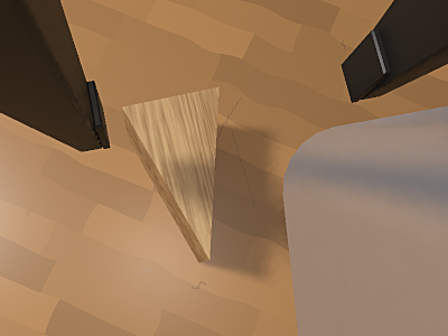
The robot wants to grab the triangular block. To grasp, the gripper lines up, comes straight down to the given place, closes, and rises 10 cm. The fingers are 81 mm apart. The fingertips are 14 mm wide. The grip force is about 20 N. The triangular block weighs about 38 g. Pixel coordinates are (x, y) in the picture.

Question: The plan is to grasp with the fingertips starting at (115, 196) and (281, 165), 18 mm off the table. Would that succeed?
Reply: Yes.
